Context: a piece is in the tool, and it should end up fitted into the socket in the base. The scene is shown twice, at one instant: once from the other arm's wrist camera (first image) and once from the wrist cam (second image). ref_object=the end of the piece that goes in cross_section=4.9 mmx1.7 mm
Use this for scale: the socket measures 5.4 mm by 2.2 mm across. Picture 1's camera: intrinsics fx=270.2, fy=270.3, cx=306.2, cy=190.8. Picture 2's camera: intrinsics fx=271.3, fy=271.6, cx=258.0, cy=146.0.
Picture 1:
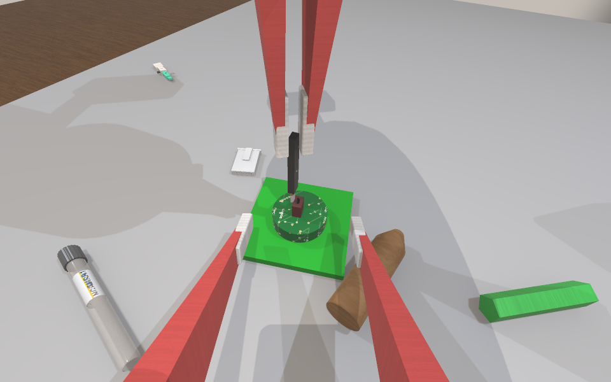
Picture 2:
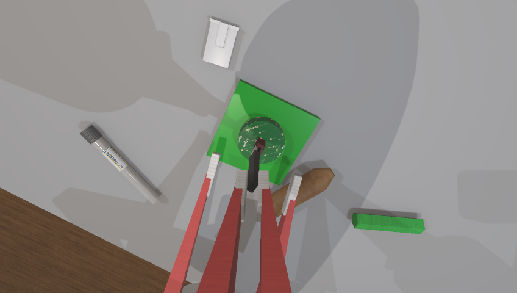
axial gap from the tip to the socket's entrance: 0.2 mm
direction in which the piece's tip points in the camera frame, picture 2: [0.02, -0.45, 0.89]
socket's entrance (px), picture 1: [298, 201]
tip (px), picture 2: [254, 148]
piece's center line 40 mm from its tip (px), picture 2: [253, 178]
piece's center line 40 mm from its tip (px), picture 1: [293, 151]
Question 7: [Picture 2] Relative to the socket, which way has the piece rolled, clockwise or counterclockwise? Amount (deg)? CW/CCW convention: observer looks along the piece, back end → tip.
Can't tell exactly from this view: probably between 20° clockwise and 19° counterclockwise. I'd look again from closer, or from another side.
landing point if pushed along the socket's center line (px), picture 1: [292, 200]
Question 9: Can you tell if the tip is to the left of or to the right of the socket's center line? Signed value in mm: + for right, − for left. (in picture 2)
-3.1
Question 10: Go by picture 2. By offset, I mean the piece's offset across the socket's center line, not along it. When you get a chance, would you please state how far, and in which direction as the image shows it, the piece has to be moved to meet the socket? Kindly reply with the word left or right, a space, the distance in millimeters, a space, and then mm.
right 3.1 mm
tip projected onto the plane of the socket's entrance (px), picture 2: [254, 148]
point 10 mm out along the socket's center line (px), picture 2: [258, 156]
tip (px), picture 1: [292, 200]
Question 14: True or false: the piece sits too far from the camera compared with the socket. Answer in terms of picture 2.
False
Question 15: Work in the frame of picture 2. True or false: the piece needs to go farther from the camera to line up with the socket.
True
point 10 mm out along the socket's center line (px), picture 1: [298, 190]
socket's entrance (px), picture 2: [259, 150]
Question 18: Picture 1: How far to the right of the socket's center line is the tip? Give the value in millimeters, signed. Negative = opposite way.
-3.3
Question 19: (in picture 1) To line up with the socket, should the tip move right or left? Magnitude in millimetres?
right, 3.3 mm
